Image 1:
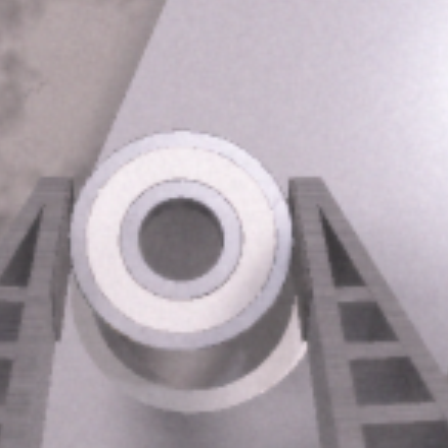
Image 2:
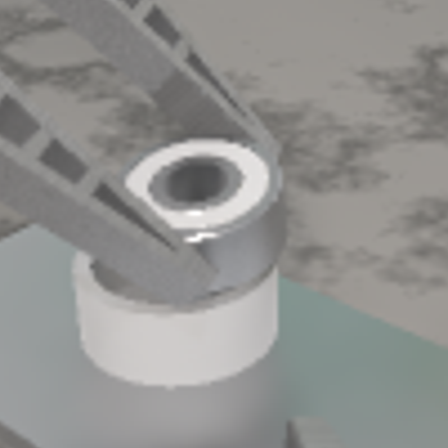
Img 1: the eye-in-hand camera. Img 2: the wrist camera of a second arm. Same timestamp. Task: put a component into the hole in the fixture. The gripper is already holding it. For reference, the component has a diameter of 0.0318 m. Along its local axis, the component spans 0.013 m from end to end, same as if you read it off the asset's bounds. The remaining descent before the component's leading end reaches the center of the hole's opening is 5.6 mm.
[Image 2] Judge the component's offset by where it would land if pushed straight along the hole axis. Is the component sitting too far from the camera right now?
No
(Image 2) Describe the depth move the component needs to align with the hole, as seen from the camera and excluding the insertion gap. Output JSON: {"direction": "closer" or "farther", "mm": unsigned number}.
{"direction": "farther", "mm": 2.0}
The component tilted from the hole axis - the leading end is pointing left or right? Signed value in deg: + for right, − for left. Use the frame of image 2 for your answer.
4
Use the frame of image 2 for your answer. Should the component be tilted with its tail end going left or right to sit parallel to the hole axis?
right
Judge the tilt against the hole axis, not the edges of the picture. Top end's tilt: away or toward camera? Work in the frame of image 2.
toward
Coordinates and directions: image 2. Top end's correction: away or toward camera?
away
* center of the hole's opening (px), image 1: (191, 289)
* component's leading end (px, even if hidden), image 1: (181, 246)
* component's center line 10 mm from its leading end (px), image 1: (181, 241)
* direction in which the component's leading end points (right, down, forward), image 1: [0.00, 0.35, 0.94]
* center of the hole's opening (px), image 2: (174, 259)
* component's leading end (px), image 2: (204, 236)
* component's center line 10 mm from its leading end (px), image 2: (197, 194)
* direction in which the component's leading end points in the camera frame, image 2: [0.20, 0.80, 0.57]
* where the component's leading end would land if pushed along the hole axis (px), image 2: (205, 262)
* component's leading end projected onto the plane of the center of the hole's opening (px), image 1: (187, 249)
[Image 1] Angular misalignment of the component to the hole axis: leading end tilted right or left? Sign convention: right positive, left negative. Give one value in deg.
-10
